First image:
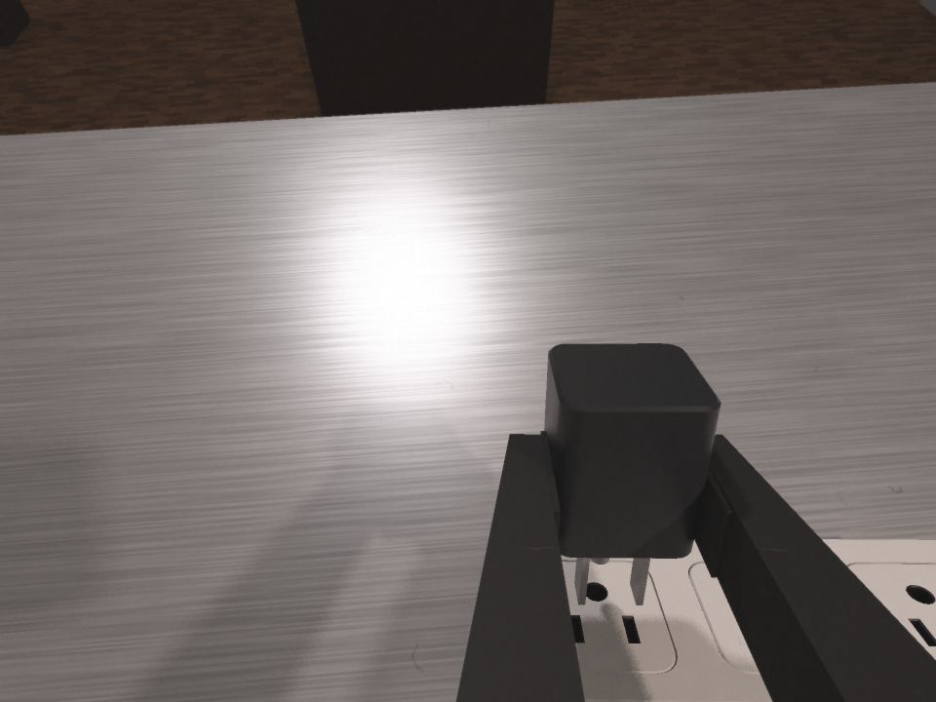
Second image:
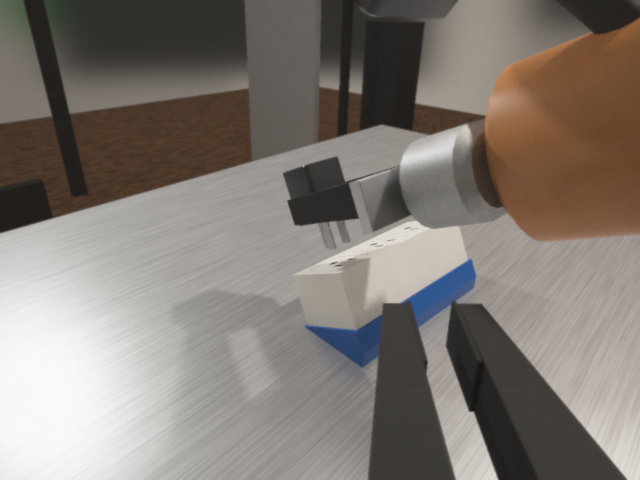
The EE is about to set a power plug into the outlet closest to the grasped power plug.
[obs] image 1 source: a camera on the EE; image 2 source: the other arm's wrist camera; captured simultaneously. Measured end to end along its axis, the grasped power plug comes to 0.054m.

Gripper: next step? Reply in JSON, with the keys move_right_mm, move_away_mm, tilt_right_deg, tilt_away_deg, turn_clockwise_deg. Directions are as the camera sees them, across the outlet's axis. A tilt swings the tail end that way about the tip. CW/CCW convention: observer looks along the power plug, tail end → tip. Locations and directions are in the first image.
{"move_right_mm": 0.0, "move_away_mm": 0.0, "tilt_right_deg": 0, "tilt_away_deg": 0, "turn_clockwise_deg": 0}
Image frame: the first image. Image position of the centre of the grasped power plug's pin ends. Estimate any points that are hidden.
(603,577)
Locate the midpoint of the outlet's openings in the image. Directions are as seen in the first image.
(599,611)
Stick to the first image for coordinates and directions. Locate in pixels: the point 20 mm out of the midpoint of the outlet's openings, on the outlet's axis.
(607,548)
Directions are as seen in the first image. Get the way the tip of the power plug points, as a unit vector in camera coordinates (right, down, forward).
[0.01, 0.90, 0.43]
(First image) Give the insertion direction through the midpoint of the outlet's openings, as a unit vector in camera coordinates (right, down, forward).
[0.01, 0.90, 0.43]
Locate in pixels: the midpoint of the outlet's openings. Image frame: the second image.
(339,262)
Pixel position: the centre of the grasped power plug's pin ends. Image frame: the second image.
(334,246)
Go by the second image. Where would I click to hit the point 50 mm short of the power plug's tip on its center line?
(312,171)
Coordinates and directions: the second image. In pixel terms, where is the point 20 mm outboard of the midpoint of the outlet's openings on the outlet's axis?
(330,233)
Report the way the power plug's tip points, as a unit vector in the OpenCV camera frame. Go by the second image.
[0.29, 0.95, 0.13]
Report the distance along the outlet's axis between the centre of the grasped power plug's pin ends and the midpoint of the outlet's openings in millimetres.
11 mm
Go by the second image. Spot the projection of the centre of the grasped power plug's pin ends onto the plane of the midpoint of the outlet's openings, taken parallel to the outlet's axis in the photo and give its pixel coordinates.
(339,262)
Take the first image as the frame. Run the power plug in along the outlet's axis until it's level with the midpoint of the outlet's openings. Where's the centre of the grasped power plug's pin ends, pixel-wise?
(599,611)
